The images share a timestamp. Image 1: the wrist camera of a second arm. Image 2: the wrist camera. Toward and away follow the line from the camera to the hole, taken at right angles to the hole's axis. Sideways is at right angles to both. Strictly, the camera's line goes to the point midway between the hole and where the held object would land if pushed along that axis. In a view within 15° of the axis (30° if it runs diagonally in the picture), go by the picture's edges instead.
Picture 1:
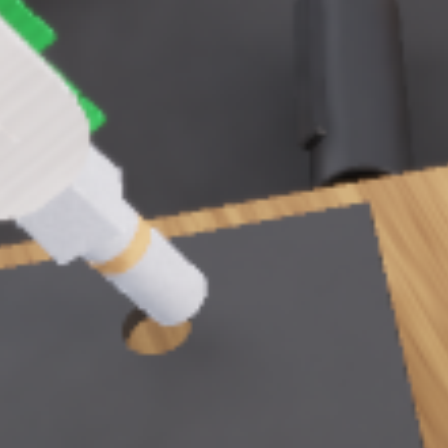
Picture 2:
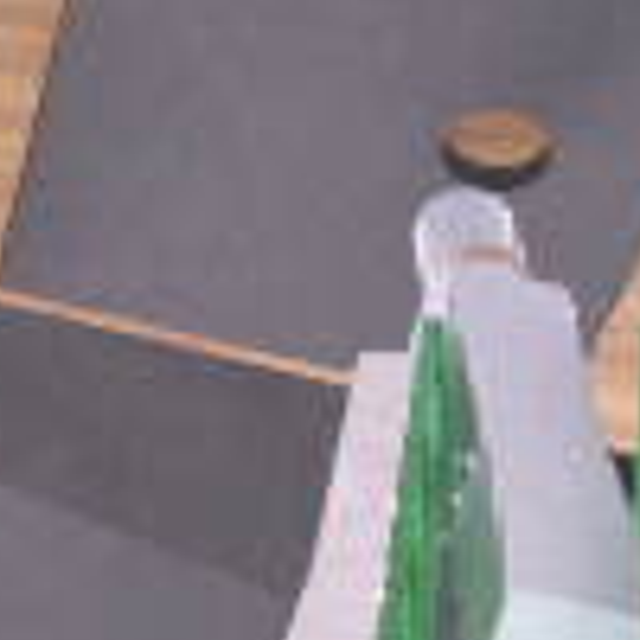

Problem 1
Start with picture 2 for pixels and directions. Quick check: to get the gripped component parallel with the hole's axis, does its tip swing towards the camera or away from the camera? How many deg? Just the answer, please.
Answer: 22° towards

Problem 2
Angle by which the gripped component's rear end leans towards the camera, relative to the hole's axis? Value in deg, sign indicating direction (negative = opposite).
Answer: 22

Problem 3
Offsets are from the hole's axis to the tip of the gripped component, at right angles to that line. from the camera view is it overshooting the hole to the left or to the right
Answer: to the left

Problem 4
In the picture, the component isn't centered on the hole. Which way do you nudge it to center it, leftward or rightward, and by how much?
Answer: Rightward, 1.9 mm

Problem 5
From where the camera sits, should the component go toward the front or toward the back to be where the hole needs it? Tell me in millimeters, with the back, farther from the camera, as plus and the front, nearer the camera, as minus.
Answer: -3.3 mm

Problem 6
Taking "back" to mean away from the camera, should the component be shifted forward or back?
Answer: forward

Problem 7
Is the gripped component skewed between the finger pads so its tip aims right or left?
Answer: Left
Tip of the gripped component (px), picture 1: (180, 298)
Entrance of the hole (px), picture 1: (156, 326)
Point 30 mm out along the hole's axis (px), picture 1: (88, 137)
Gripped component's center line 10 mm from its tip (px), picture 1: (125, 249)
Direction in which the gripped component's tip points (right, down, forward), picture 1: [0.43, 0.45, 0.78]
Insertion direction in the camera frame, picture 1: [0.04, 0.56, 0.83]
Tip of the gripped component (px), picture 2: (464, 233)
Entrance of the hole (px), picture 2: (496, 152)
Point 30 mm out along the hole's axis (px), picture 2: (478, 472)
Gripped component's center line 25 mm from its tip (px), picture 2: (502, 389)
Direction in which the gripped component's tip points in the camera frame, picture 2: [-0.12, -0.43, 0.89]
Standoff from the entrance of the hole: 5.1 mm
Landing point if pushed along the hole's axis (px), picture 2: (467, 184)
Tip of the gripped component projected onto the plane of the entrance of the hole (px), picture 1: (189, 327)

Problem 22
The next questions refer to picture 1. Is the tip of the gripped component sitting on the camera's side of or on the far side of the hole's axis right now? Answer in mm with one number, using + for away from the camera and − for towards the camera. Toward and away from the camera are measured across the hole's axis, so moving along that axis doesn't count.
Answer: -1.6

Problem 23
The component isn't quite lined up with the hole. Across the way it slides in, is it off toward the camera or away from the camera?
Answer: toward
